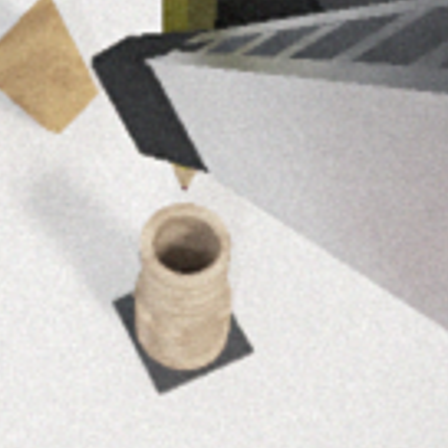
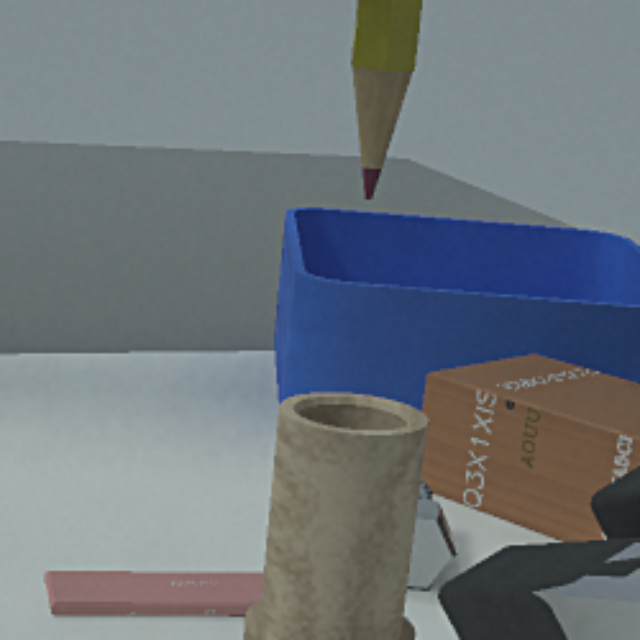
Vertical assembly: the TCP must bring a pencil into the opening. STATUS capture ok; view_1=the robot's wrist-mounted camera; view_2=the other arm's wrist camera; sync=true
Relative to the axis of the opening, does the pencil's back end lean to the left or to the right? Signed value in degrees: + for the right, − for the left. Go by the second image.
0
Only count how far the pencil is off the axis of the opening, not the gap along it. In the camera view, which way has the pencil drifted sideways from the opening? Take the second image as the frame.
To the left
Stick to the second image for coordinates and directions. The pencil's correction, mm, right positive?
1 mm
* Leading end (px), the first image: x=184, y=189
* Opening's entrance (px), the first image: x=185, y=242
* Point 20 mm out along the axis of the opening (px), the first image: x=187, y=201
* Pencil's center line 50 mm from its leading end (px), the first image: x=187, y=42
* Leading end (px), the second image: x=368, y=199
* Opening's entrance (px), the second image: x=353, y=412
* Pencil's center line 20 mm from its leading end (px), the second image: x=386, y=34
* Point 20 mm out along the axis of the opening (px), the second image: x=370, y=262
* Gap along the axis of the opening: 2.8 cm
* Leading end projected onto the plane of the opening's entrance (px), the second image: x=345, y=409
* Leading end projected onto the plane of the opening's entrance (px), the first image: x=182, y=248
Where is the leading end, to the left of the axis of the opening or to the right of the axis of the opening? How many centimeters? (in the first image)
Left, 0.1 cm
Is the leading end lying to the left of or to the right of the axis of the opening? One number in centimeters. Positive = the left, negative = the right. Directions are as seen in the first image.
+0.1
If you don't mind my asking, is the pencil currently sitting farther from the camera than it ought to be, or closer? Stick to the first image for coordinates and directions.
closer
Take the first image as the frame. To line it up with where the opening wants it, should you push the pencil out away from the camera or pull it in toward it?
Push out
